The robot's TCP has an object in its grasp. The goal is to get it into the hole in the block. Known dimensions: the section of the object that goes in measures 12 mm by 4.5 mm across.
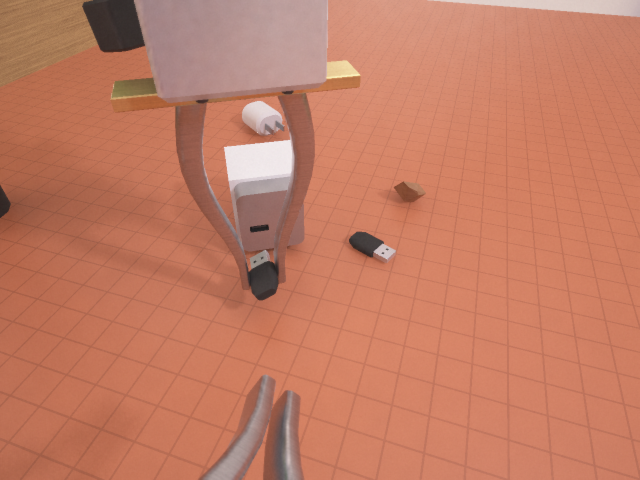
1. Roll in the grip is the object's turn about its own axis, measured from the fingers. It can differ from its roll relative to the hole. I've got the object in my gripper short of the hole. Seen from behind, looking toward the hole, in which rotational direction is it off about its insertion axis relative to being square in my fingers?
Counter-clockwise
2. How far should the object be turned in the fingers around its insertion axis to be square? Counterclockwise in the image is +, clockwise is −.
-26°
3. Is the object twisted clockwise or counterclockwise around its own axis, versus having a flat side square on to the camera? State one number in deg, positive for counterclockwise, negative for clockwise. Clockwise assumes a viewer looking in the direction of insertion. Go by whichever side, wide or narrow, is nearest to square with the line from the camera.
24
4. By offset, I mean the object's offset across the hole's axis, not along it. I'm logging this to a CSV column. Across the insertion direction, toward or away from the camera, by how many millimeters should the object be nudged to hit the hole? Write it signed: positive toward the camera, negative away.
1.6
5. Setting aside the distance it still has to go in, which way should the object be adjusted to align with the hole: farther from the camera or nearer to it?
Nearer
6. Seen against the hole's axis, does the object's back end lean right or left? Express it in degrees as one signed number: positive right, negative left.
0
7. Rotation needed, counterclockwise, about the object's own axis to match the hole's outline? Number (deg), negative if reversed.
-26
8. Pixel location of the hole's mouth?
(259, 228)
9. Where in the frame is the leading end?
(259, 255)
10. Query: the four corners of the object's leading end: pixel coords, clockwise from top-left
(249, 258), (265, 249), (269, 253), (253, 262)
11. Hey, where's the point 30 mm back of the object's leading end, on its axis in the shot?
(265, 290)
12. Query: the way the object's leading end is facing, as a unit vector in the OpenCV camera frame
[-0.23, -0.64, 0.73]
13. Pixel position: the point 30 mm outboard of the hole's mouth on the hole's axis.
(265, 258)
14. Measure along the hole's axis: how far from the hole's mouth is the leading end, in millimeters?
25.2 mm
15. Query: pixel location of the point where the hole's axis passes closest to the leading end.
(264, 252)
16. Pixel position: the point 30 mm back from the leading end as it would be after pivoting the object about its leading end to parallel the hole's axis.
(265, 290)
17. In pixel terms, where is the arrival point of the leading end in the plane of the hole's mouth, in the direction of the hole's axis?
(254, 231)
